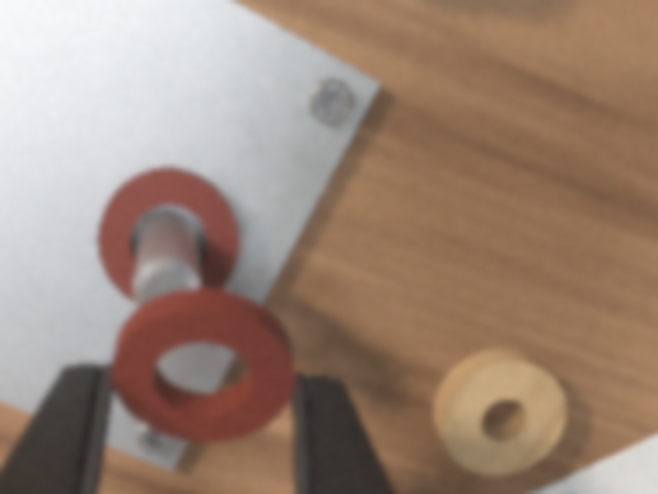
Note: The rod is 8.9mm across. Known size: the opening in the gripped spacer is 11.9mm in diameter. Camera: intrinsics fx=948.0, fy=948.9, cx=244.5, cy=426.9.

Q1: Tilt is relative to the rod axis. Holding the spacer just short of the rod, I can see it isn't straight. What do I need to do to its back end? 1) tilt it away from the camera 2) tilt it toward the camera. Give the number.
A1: 2
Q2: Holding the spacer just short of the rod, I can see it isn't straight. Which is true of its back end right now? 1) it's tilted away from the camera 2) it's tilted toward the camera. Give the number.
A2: 1
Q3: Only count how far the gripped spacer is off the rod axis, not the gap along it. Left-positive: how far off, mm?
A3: -4.7 mm
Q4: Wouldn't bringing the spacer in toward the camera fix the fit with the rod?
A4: Yes
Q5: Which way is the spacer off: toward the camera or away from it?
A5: Away from the camera, 4.2 mm.
